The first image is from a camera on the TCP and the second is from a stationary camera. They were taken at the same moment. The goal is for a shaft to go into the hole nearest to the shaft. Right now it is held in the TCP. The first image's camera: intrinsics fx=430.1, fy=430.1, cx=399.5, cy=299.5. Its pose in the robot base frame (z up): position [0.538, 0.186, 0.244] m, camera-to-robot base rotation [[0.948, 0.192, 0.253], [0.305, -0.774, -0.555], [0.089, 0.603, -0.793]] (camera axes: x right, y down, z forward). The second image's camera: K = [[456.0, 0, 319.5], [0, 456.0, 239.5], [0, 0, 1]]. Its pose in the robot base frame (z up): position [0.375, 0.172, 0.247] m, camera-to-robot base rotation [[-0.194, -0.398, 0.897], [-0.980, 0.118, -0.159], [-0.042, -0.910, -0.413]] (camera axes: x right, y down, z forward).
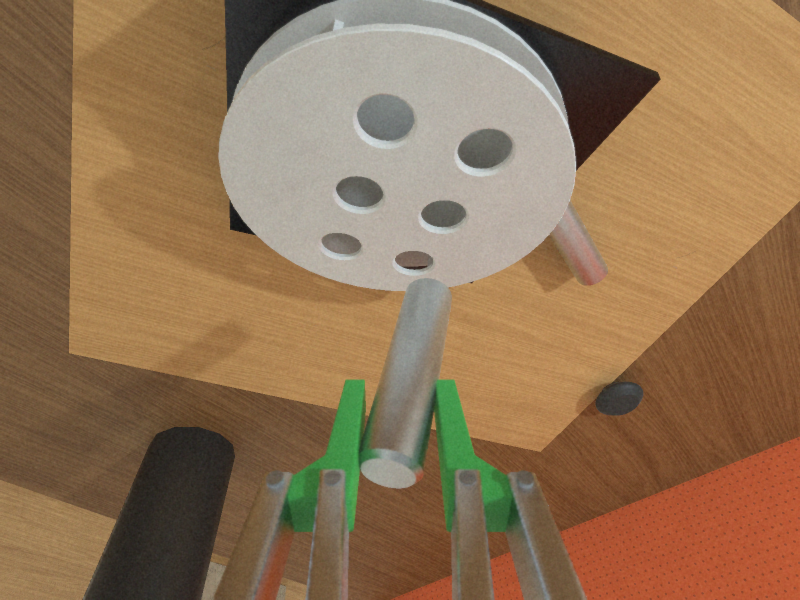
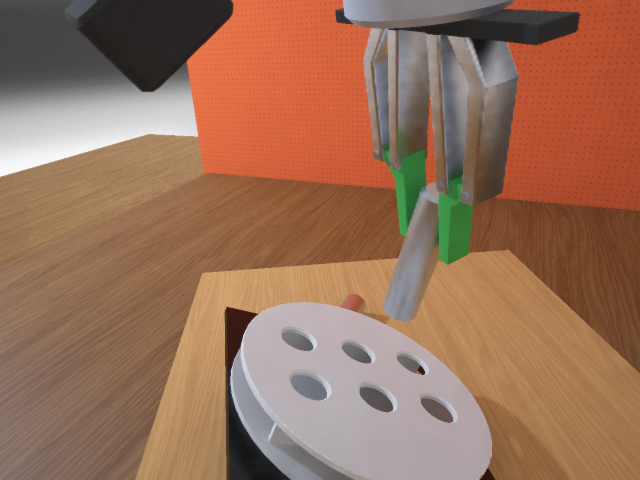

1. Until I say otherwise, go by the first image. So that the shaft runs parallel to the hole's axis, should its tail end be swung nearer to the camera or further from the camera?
further
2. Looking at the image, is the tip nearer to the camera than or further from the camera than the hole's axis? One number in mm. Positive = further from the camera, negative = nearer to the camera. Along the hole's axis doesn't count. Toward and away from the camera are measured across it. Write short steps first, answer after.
The first image: tip at (429, 294), hole at (443, 217)
The second image: tip at (399, 310), hole at (358, 351)
Let g be the gap along the axis, d the offset away from the first image's camera, and s the offset to the right in the first image
s ≈ -6.4 mm
In the first image it looks 33.6 mm out along the axis: 0.76 g + 0.65 d + 0.01 s = 33.6
In the second image it looks 11.6 mm across the axis (right is positive): 0.61 d - 0.8 s = 11.6
Solving: g = 35.2 mm, d = 10.6 mm
So: 10.6
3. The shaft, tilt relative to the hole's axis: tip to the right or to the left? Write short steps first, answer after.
Tip at (429, 294)
50 mm back along its center line: (409, 380)
If it were straight, that would be at (427, 403)
The difference has a component of 17.2 px to the left
At about 2.63 px/mm, that's 17.2 / 2.63 = 6.5 mm
Its tail end leans asin(6.5 / 50) = 7° that way, so its tip points to the right
So: right
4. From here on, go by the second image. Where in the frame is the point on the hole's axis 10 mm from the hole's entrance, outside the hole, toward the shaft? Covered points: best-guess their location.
(364, 338)
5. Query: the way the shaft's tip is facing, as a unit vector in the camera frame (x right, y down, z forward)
[-0.15, 0.79, 0.60]
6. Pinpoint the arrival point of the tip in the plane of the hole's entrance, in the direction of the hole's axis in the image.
(376, 356)
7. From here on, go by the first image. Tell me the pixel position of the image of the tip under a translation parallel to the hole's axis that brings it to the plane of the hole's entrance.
(429, 232)
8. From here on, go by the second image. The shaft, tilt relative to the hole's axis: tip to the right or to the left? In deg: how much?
5 degrees right
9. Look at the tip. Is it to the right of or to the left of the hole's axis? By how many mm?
11.5 mm right
